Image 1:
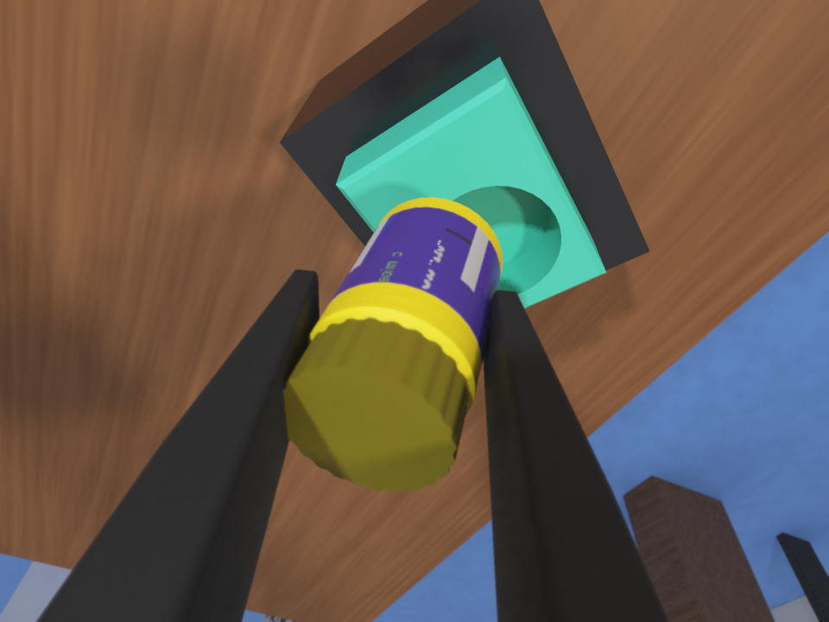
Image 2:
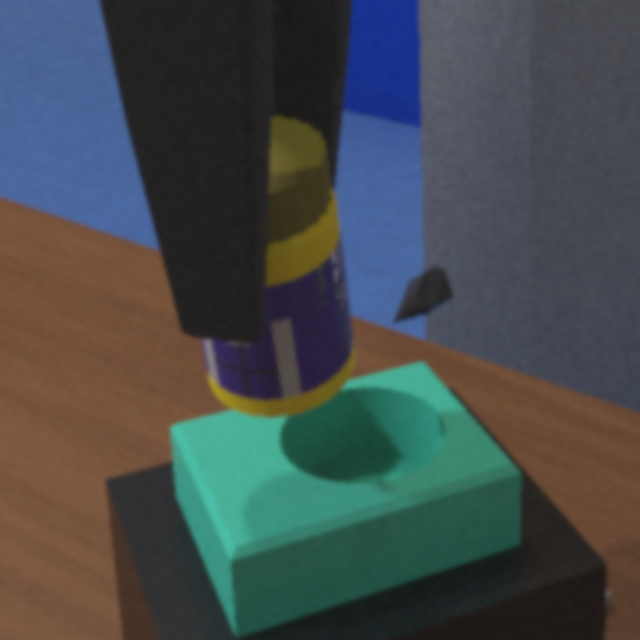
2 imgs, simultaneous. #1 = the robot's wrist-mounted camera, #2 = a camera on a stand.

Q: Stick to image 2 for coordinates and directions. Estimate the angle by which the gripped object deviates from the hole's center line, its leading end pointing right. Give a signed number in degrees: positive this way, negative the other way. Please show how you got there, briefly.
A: Leading end at (283, 370)
20 mm back along its center line: (272, 302)
If it were straight, that would be at (279, 292)
The difference has a component of 6.3 px left
At about 4.51 px/mm, that's 6.3 / 4.51 = 1.4 mm
Its back end leans asin(1.4 / 20) = 4° that way, so its leading end points right
=> 4
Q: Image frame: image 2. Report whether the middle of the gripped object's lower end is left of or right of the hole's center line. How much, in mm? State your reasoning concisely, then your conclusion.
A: Leading end at (283, 370), hole at (362, 432)
Gap along the axis ≈ 26.6 mm
Pushed straight in, it lands at (289, 469)
Its miss has a component of 75.1 px left
Scale that way ≈ 4.16 px/mm
Offset = 75.1 / 4.16 = 18.1 mm
=> Left, 18.1 mm
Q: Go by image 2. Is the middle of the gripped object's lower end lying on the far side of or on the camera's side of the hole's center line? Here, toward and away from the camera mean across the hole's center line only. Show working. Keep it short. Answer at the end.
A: Image 2: leading end at (283, 370), hole at (362, 432)
Image 1: leading end at (438, 254), hole at (493, 247)
Let g be the gap along the axis, d the offset away from image 2's camera, and s the offset to the right in image 2
s ≈ -18.1 mm
In image 2 it looks 14.6 mm out along the axis: 0.83 g + 0.55 d + 0.02 s = 14.6
In image 1 it looks -14.1 mm across the axis (right is positive): 1.0 d + 0.06 s = -14.1
Solving: g = 26.7 mm, d = -13.0 mm
=> Camera's side
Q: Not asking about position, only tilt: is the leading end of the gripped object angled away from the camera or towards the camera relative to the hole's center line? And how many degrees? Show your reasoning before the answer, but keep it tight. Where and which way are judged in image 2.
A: If it were straight, the gripped object would be seen about 59° from end-on
It's seen about 49° from end-on
Its back end leans 59 - 49 = 10° towards the camera, so its leading end points away from the camera
=> Away, 10°
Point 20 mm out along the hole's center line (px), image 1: (498, 285)
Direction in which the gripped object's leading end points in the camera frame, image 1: [0.25, -0.60, 0.76]
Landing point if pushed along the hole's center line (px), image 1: (439, 204)
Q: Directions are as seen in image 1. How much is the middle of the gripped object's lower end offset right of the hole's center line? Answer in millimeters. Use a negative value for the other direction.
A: -15.6
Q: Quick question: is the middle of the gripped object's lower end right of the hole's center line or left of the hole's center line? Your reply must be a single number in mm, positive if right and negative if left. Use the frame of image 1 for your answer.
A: -15.6
